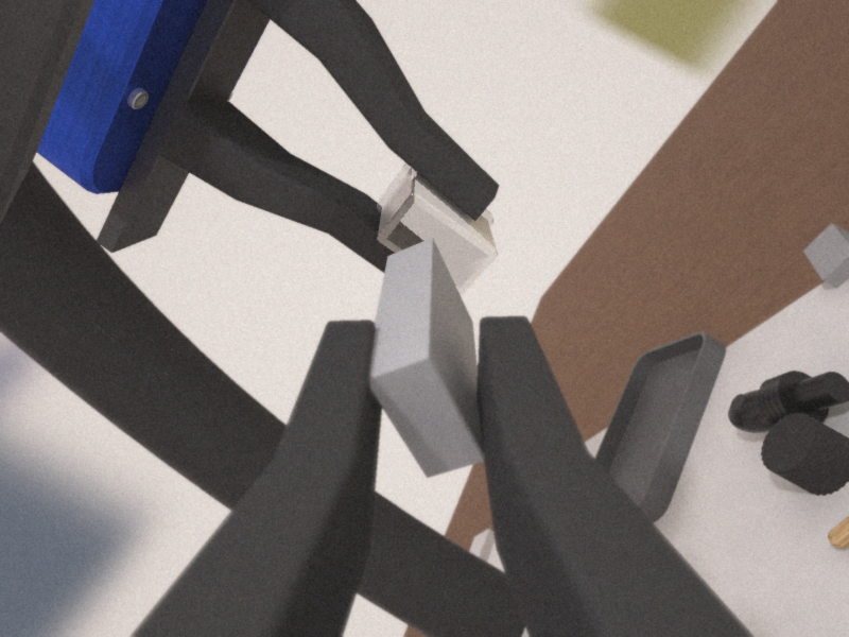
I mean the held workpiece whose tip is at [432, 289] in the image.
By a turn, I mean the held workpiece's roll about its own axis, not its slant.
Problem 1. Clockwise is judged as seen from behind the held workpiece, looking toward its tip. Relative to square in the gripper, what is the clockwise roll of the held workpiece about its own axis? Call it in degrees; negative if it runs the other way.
-23

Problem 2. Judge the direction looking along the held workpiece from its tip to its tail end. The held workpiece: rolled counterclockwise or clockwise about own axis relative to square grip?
Clockwise

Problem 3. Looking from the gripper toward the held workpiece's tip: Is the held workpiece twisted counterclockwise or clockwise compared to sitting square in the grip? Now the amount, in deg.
Counterclockwise, 23°

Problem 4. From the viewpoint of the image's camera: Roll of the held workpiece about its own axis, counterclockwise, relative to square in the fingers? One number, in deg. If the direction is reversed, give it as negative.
23
